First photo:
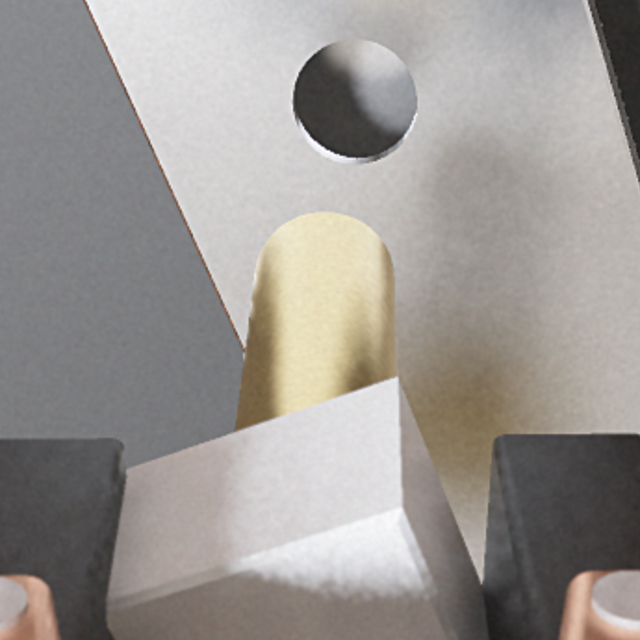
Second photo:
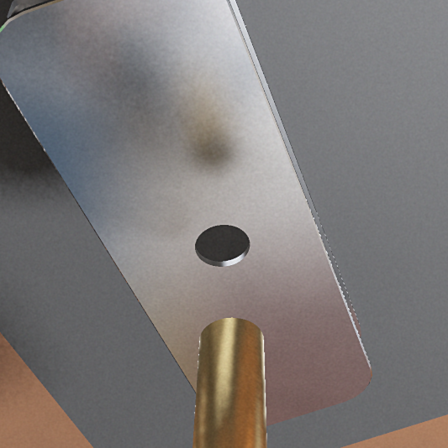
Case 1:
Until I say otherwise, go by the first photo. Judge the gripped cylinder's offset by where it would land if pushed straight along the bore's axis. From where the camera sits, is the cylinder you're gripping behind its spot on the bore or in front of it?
Behind

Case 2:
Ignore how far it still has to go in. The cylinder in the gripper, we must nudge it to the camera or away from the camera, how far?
To the camera, 4 mm.

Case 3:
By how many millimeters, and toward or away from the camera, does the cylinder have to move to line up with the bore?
4 mm toward the camera.

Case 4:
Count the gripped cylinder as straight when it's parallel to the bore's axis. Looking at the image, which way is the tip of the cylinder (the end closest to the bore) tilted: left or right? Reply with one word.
left

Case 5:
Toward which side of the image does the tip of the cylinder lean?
Left
